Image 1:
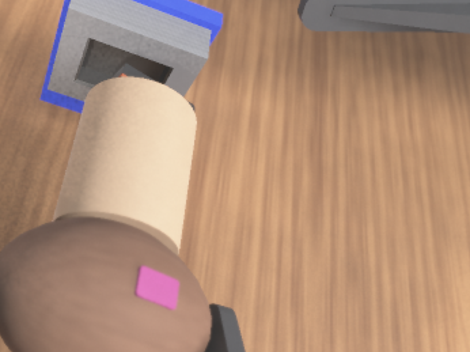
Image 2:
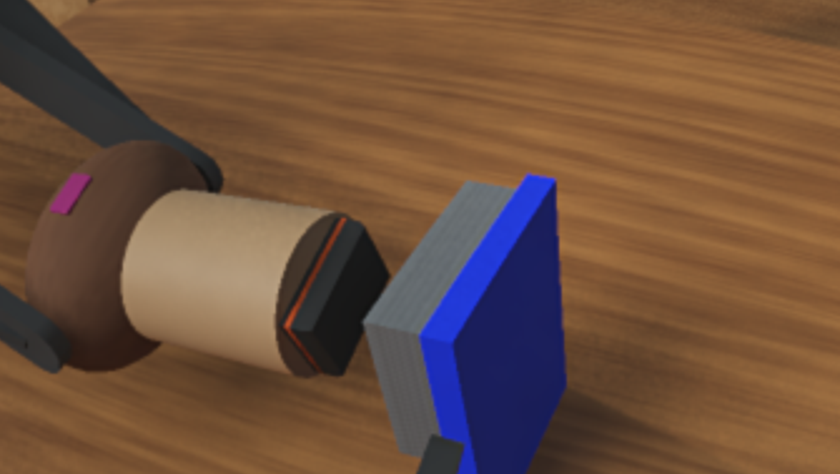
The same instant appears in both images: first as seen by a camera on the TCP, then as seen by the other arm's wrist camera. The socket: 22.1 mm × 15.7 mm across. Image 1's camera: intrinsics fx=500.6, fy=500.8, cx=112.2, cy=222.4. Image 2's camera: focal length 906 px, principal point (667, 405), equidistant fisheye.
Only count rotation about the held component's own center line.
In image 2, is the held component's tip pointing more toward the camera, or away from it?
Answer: toward
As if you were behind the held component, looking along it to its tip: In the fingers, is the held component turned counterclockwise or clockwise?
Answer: clockwise
